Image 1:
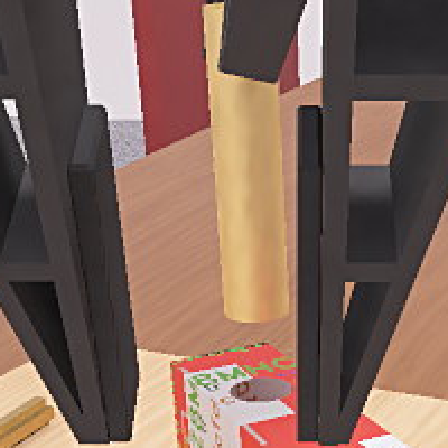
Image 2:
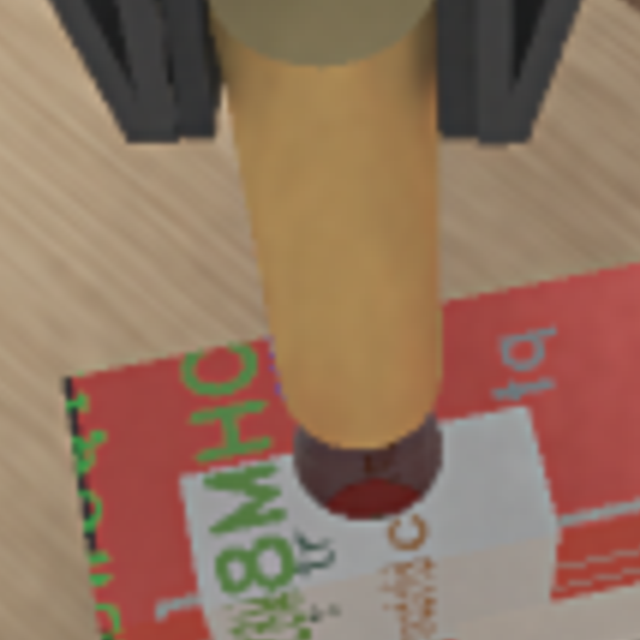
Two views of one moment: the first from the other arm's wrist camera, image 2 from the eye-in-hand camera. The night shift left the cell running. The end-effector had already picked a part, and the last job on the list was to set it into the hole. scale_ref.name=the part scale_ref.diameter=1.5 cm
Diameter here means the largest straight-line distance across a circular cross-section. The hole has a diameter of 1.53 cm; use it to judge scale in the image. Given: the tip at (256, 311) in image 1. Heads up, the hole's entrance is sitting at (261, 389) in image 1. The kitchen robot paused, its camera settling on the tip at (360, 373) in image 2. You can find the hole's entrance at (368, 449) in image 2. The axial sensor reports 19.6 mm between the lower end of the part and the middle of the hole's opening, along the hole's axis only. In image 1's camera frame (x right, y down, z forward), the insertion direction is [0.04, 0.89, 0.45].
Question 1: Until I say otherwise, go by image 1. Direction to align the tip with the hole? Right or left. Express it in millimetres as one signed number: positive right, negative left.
0.0
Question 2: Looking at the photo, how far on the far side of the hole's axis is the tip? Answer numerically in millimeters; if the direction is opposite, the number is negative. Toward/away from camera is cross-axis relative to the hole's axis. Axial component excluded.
0.0
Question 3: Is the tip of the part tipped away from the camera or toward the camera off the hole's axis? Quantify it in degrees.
0 degrees
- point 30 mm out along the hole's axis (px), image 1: (254, 267)
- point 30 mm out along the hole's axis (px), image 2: (356, 326)
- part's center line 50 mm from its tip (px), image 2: (333, 98)
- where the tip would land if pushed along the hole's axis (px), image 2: (368, 449)
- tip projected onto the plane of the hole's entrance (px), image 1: (261, 389)
